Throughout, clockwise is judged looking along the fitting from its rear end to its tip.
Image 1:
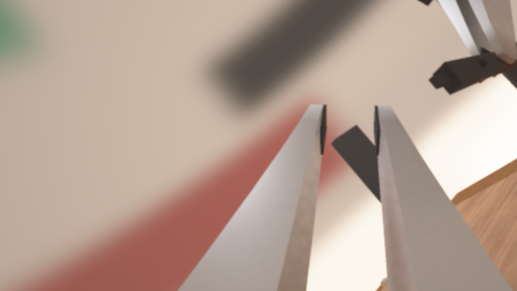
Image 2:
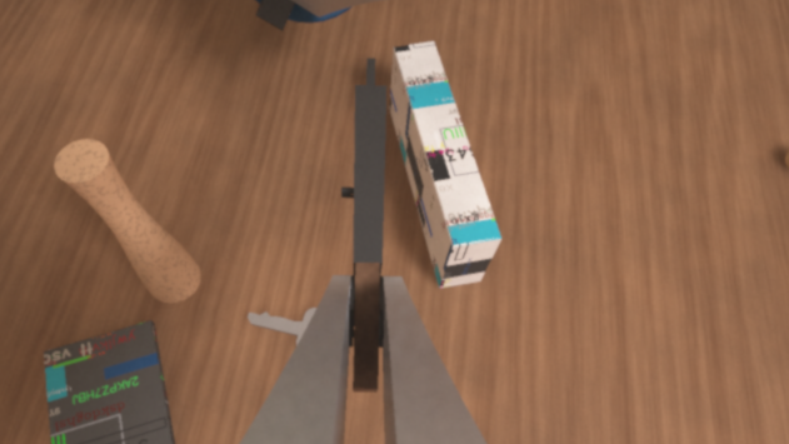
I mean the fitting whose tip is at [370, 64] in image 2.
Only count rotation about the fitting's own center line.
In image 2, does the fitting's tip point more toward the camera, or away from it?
away
